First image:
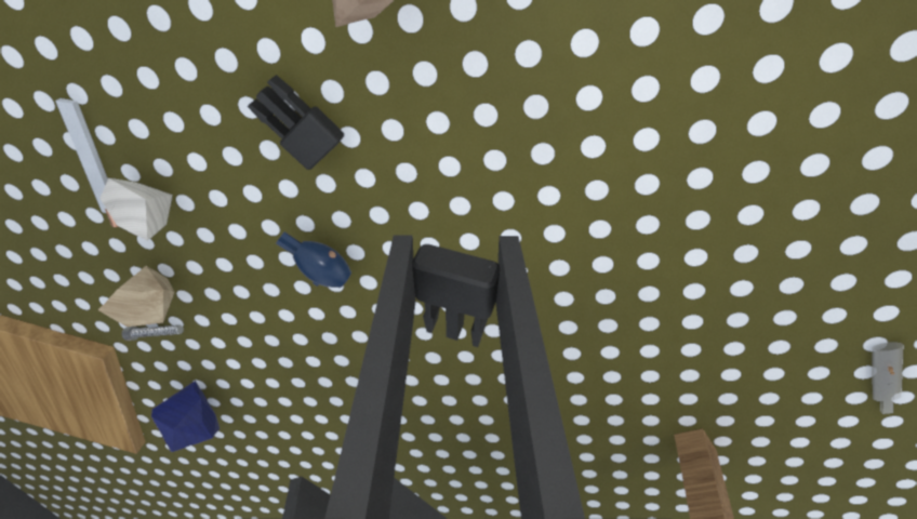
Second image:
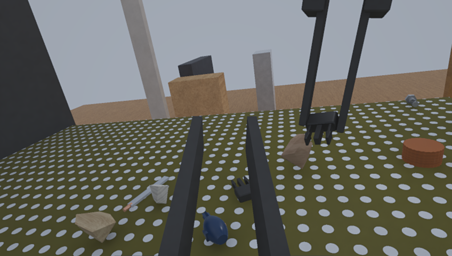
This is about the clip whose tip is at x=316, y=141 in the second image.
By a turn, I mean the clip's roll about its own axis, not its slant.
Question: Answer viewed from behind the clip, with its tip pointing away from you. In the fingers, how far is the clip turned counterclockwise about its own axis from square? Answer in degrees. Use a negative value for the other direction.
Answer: -19
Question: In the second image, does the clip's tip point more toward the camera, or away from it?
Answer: Toward
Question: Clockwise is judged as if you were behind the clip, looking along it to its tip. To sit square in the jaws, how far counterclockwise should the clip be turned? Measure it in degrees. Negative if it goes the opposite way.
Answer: 19
